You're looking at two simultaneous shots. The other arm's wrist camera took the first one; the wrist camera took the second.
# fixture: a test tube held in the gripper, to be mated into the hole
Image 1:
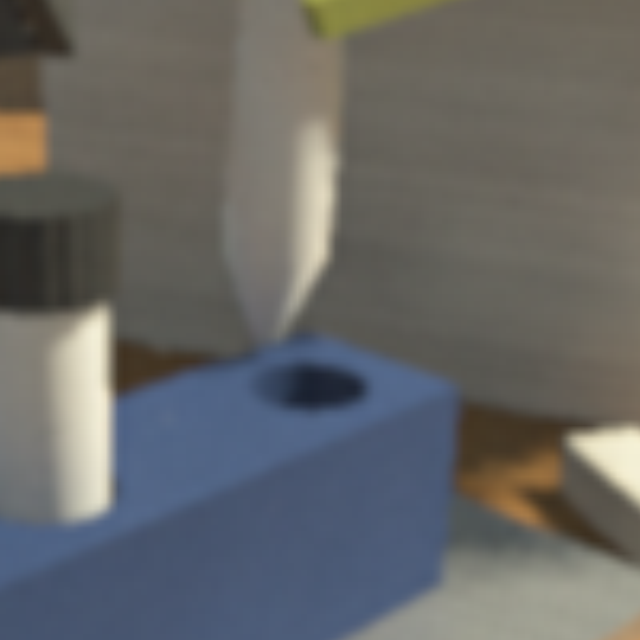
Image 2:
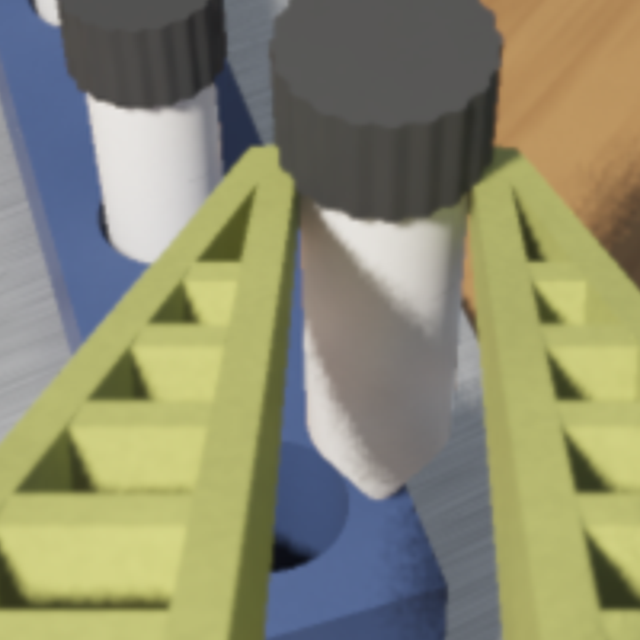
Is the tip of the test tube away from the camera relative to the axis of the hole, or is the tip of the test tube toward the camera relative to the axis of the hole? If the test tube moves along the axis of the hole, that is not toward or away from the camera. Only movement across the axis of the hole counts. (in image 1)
Away
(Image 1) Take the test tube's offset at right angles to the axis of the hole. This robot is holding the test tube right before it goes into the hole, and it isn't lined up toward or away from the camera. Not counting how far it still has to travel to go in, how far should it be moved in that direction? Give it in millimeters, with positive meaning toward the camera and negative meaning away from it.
+8.8 mm
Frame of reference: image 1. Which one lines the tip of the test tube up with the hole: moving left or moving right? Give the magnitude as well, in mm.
5.4 mm right
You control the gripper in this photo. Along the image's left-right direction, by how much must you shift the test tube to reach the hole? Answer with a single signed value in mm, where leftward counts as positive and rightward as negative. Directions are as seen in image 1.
-5.4 mm
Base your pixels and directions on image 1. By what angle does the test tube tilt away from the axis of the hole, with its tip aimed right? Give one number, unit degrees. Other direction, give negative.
-3
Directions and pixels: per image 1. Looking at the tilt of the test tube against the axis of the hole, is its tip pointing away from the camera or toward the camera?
Toward
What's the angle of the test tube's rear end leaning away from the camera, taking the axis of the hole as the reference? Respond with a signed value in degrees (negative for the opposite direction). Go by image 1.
3
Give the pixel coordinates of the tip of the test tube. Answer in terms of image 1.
[266, 338]
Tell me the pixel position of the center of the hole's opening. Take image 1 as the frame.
[308, 386]
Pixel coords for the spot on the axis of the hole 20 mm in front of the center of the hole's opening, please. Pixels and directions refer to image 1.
[313, 230]
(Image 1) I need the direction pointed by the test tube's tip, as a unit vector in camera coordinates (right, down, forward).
[-0.09, 0.94, 0.34]
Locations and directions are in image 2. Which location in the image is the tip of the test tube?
[379, 484]
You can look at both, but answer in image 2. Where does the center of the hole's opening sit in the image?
[269, 504]
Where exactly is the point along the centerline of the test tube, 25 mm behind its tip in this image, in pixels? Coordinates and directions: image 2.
[381, 326]
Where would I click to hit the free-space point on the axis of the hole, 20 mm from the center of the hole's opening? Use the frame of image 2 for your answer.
[259, 371]
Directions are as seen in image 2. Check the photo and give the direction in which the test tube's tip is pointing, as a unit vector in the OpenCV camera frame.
[-0.01, 0.63, 0.77]
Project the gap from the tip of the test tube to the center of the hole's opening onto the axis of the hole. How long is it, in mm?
2.6 mm
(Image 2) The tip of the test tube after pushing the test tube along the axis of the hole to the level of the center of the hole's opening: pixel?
[379, 500]
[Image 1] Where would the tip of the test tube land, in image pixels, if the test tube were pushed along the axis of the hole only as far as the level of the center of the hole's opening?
[265, 357]
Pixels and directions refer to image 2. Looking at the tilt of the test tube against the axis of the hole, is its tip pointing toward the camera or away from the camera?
Away
